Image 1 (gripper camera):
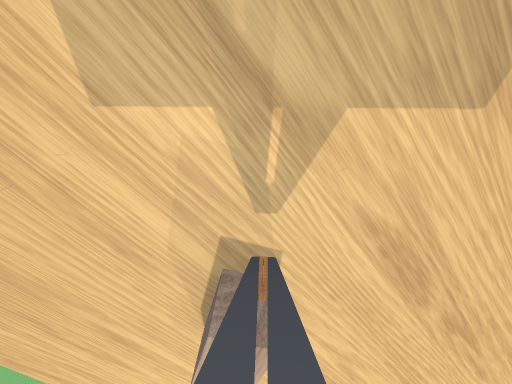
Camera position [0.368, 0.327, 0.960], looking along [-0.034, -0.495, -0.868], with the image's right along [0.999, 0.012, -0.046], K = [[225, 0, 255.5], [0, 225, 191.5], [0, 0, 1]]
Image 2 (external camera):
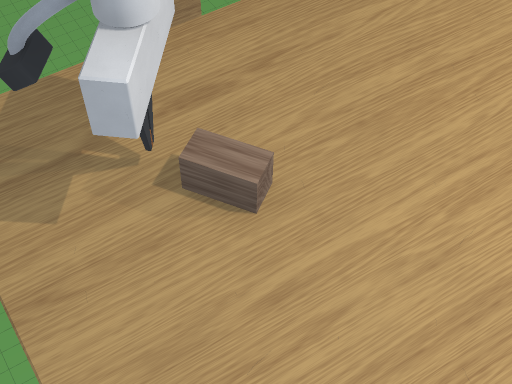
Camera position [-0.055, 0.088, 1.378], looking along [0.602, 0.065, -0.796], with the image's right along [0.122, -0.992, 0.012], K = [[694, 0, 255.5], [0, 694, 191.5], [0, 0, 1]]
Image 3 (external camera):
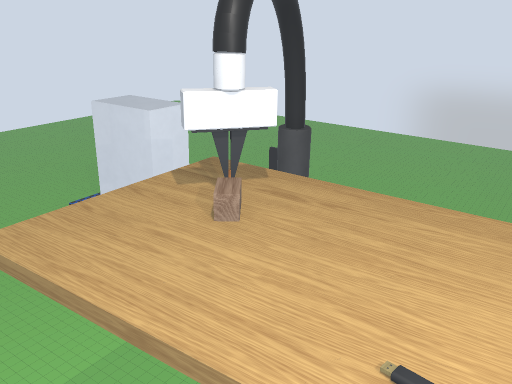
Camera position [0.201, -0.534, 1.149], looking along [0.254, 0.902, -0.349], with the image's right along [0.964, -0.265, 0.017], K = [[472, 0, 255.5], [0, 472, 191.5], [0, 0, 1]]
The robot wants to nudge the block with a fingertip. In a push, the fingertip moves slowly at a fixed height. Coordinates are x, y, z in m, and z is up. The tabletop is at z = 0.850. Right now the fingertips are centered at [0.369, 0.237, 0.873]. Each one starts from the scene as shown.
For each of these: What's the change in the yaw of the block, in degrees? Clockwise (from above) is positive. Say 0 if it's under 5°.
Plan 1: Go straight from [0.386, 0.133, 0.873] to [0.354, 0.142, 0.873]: 24
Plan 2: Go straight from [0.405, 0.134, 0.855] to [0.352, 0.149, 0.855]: 33
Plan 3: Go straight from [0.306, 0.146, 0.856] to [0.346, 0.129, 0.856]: -44
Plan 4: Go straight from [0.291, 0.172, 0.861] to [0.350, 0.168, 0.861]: 35
